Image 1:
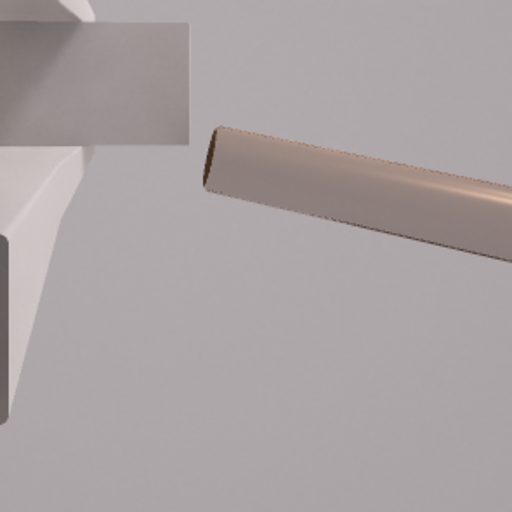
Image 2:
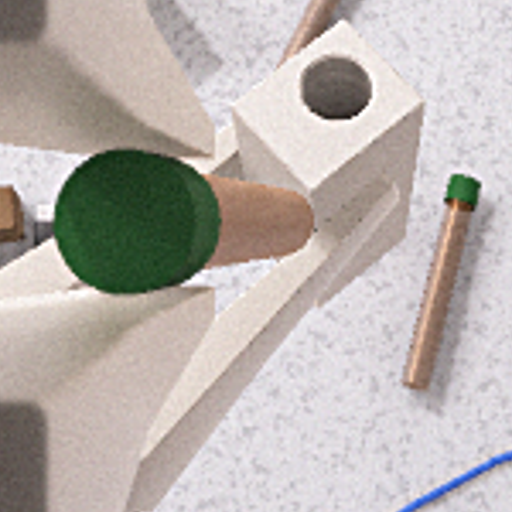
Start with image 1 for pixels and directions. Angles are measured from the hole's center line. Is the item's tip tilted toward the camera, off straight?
No.
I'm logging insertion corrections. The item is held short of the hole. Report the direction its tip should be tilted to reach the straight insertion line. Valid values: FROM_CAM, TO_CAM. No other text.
TO_CAM
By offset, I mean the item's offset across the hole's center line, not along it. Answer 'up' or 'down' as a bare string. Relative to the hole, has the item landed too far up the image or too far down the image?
down
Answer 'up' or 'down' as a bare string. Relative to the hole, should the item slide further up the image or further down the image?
up
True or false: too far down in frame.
True
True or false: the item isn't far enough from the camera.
True
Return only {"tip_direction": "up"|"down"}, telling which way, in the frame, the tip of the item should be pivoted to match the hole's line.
{"tip_direction": "down"}
